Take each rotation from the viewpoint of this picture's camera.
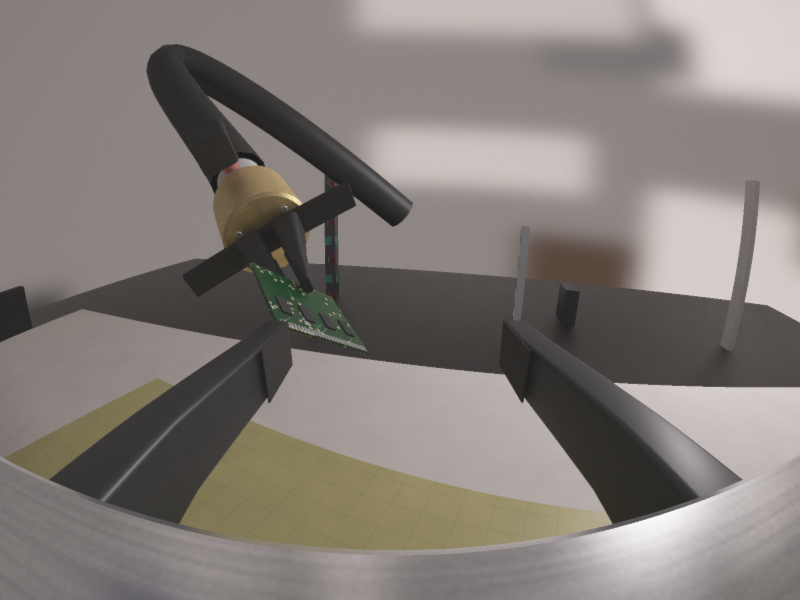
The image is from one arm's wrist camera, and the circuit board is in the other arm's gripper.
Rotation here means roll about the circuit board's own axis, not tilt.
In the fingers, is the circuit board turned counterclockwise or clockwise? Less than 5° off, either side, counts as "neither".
Counterclockwise
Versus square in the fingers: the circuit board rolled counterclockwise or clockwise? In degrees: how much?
Counterclockwise, 30°
